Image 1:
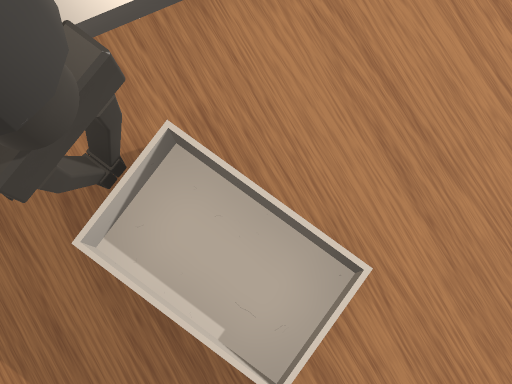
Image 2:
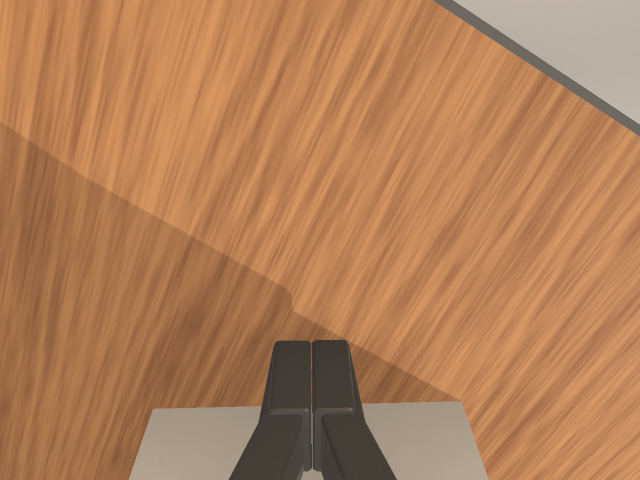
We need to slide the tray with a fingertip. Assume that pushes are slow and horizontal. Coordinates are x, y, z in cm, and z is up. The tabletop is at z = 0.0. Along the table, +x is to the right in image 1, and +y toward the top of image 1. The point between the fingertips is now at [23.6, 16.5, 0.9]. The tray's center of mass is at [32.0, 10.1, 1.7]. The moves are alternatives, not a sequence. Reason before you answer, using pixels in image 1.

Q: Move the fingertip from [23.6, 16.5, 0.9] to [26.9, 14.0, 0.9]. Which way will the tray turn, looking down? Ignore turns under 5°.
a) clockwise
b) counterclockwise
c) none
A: Center of mass: [223, 259]
Path: [106, 169] to [152, 204]
The line of the push goes through the center of mass.
That leaves almost no lever to turn it.
Answer: c

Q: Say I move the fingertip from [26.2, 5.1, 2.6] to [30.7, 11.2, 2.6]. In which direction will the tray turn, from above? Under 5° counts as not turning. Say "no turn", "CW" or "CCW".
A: Center of mass: [223, 259]
Path: [134, 334] to [203, 242]
Looking along the push, its line passes 1.7 cm left of the center of mass.
Pushing on the left turns it clockwise.
Answer: CW
